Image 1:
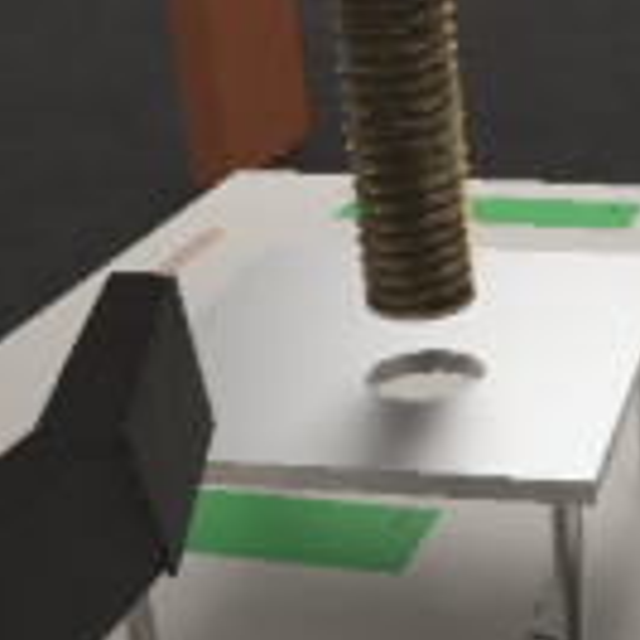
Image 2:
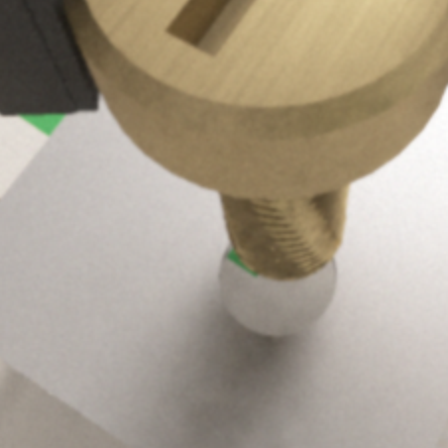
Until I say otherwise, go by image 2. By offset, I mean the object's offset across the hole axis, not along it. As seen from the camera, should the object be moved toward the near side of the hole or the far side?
near

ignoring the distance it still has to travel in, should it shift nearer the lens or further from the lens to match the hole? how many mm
nearer the lens, 5 mm

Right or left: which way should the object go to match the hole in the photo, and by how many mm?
Left, 2 mm

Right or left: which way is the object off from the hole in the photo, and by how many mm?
Right, 2 mm

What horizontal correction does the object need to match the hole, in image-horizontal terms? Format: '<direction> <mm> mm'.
left 2 mm
